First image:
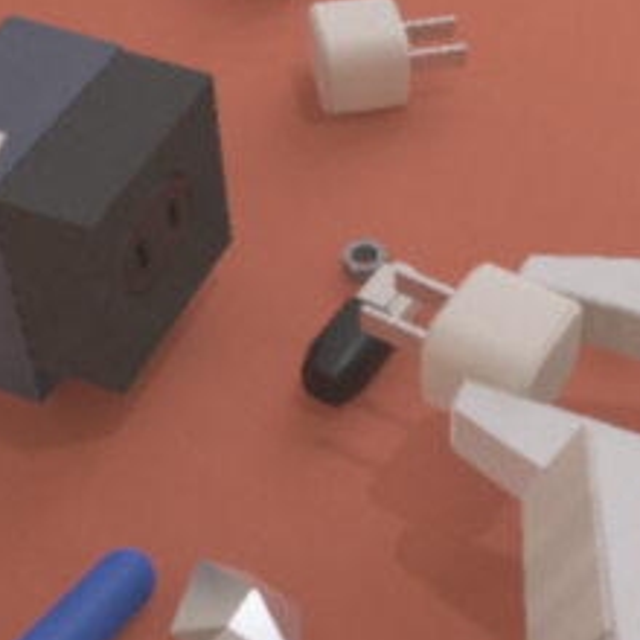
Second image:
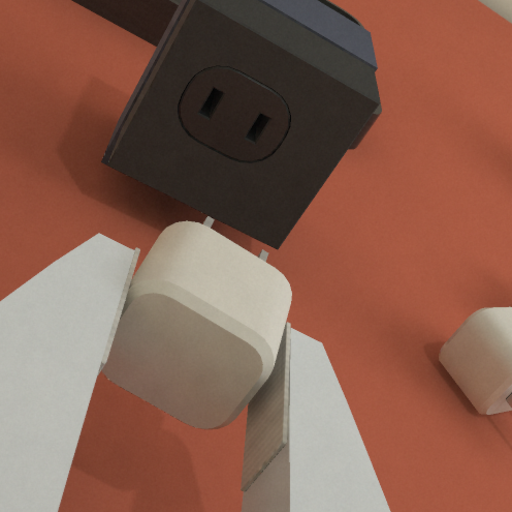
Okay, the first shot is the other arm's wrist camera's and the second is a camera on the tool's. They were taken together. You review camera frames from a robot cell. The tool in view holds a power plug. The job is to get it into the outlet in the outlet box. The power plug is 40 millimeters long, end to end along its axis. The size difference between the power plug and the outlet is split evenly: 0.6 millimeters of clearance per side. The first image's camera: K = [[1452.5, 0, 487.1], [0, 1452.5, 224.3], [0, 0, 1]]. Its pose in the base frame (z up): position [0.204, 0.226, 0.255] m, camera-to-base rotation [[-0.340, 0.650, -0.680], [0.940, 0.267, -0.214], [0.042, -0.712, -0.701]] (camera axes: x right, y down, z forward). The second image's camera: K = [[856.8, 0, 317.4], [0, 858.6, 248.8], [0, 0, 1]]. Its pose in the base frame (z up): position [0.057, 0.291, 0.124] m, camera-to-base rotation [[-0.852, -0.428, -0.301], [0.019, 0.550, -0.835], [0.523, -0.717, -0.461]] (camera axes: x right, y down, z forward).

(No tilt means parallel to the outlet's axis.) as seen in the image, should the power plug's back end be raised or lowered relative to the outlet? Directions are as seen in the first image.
it should be raised.
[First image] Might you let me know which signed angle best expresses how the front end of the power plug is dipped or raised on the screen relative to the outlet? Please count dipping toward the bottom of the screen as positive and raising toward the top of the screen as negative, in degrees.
-7°
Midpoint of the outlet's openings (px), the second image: (234, 116)
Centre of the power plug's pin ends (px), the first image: (378, 296)
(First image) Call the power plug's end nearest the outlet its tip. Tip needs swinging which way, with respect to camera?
Toward the camera.
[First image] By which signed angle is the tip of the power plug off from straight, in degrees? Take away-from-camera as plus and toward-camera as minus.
+6°
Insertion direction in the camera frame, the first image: [-0.94, -0.27, 0.21]
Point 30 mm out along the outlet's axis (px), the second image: (225, 175)
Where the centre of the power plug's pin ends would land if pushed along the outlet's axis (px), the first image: (173, 235)
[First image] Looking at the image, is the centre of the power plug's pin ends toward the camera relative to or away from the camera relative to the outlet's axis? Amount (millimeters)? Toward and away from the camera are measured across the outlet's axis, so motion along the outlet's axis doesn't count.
Away, 7 mm
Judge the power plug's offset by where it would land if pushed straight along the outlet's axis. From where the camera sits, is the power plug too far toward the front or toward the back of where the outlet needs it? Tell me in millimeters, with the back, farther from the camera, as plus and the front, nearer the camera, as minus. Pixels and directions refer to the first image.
+7 mm
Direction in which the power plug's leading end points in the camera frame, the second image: [0.12, -0.48, 0.87]
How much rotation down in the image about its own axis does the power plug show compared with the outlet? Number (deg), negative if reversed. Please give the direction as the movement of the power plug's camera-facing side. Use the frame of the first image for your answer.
-1
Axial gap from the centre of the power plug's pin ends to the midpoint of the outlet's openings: 47 mm
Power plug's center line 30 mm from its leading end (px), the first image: (508, 355)
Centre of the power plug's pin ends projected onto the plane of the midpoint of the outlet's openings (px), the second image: (243, 141)
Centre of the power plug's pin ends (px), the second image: (231, 244)
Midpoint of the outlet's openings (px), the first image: (158, 235)
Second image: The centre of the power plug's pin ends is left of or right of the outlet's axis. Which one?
Right
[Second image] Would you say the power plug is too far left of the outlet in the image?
No
